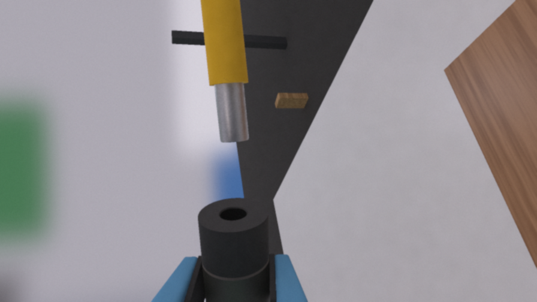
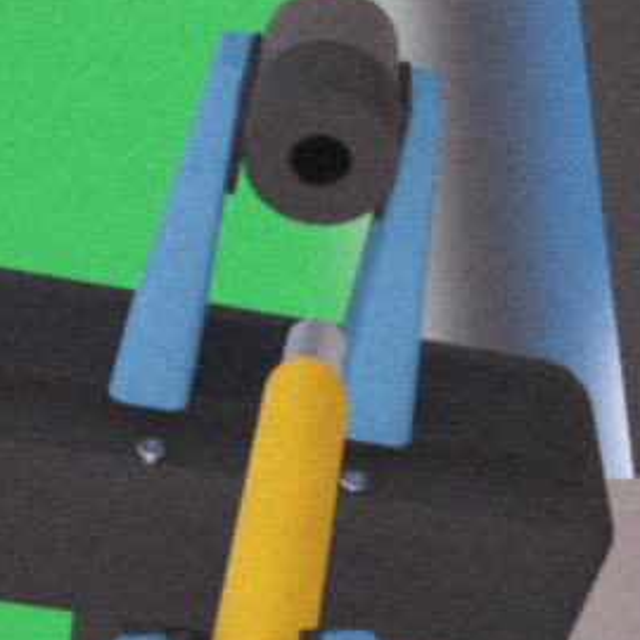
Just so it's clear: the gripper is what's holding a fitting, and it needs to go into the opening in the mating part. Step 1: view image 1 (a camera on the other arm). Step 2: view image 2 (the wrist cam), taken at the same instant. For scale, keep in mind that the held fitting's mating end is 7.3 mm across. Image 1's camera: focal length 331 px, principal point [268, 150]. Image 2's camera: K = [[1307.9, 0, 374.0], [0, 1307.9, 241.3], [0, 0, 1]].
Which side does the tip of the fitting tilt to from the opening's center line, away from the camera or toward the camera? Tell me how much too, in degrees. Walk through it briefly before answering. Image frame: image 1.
If it were straight, the fitting would be seen about 74° from end-on
It's seen about 83° from end-on
Its back end leans 83 - 74 = 9° away from the camera, so its tip points toward the camera
So: Toward, 9 degrees
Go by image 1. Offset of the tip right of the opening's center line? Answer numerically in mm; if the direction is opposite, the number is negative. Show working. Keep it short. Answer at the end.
Tip at [234, 140], opening at [233, 213]
Gap along the axis ≈ 26.1 mm
Pushed straight in, it lands at [239, 230]
Its miss has a component of 5.2 px right
Scale that way ≈ 3.42 px/mm
Offset = 5.2 / 3.42 = 1.5 mm
So: 1.5
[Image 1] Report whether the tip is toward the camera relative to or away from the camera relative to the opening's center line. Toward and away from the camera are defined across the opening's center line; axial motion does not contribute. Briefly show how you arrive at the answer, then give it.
Image 1: tip at [234, 140], opening at [233, 213]
Image 2: tip at [316, 342], opening at [320, 161]
Let g be the gap along the axis, d the offset away from image 1's camera, and s the offset to the right in image 1
s ≈ 1.5 mm
In image 1 it looks 18.2 mm out along the axis: 0.88 g + 0.47 d = 18.2
In image 2 it looks 22.5 mm out along the axis: 0.54 g - 0.84 d - 0.01 s = 22.5
Solving: g = 26.1 mm, d = -10.1 mm
So: Toward
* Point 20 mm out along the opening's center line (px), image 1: [229, 151]
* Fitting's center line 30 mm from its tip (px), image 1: [221, 17]
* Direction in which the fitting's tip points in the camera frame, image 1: [0.09, 0.98, 0.16]
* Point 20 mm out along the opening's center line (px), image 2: [312, 248]
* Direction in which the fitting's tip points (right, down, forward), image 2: [0.05, -0.45, 0.89]
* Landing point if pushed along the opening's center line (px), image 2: [326, 222]
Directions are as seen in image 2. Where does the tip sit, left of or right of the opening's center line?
Right
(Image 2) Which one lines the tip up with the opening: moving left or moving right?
Left
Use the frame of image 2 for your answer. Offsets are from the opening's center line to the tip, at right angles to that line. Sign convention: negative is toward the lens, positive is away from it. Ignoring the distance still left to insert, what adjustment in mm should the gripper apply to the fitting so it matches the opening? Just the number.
-10.0
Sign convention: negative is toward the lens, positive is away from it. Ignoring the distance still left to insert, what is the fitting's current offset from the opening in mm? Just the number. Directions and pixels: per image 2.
10.0
